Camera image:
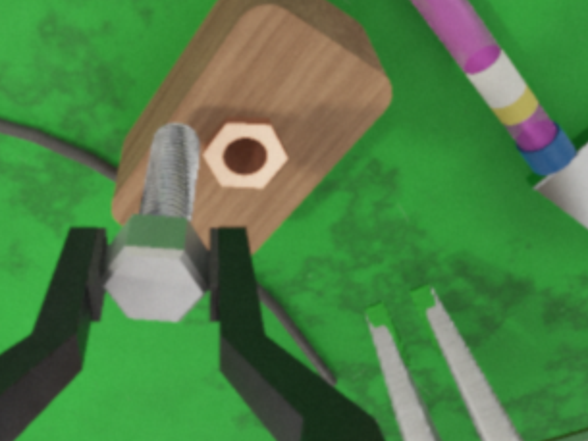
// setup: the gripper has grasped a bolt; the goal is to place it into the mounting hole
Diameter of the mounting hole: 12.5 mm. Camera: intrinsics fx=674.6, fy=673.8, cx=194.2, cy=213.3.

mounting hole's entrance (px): [245, 156]
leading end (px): [176, 142]
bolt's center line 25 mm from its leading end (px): [167, 199]
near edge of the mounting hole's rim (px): [245, 136]
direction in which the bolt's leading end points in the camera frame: [0.06, -0.60, 0.80]
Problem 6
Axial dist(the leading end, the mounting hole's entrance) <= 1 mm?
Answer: no
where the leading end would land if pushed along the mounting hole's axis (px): [177, 129]
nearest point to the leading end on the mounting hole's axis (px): [246, 169]
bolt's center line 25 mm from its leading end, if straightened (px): [172, 199]
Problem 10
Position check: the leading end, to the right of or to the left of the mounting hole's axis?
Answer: left
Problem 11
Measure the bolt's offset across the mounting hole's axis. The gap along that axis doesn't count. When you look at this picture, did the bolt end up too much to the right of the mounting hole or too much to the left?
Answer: left
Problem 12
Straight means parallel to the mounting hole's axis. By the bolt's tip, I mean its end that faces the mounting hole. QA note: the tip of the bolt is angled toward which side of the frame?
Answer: Right
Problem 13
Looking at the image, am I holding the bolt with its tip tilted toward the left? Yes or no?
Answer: No
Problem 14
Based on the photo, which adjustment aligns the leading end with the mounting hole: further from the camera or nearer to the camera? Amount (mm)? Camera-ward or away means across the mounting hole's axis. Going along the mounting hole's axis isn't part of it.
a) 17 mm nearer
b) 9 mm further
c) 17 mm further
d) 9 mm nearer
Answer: b
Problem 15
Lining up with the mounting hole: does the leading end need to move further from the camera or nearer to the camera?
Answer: further
